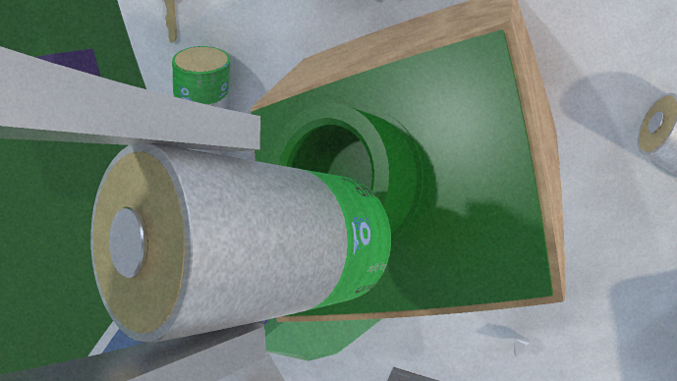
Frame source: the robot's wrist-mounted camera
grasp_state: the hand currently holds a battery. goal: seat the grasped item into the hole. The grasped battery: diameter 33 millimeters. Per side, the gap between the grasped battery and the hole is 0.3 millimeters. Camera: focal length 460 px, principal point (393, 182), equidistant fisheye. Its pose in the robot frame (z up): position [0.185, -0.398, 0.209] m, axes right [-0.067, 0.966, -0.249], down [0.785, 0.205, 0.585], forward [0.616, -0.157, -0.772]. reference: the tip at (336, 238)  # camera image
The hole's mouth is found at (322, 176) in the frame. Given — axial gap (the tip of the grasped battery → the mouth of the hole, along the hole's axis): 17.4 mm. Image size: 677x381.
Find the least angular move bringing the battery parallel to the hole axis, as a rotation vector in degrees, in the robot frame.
[-2, 2, 0]
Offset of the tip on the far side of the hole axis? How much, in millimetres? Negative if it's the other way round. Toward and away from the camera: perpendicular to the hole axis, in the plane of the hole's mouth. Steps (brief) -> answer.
Tip at (336, 238), hole at (322, 176)
Gap along the axis ≈ 17.4 mm
Pushed straight in, it lands at (368, 234)
Its miss has a component of 45.2 px towards the camera
Scale that way ≈ 2.77 px/mm
Offset = 45.2 / 2.77 = 16.3 mm
Answer: -16.3
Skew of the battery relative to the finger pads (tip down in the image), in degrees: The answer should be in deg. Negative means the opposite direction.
5
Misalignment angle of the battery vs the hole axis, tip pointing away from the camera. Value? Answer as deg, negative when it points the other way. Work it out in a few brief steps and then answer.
If it were straight, the battery would be seen about 33° from end-on
It's seen about 34° from end-on
Its tail end leans 34 - 33 = 1° away from the camera, so its tip points towards the camera
Answer: -1
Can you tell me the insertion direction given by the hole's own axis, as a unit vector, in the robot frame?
[0.55, 0.29, -0.78]
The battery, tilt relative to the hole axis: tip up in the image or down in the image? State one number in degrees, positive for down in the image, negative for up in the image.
3
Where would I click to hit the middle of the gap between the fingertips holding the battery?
(247, 237)
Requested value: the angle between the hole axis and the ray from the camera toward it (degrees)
35°
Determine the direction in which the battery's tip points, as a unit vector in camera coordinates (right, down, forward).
[0.45, 0.08, 0.89]
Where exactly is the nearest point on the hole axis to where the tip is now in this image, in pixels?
(287, 173)
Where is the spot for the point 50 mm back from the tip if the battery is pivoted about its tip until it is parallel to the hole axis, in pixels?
(184, 256)
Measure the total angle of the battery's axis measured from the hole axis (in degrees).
3°
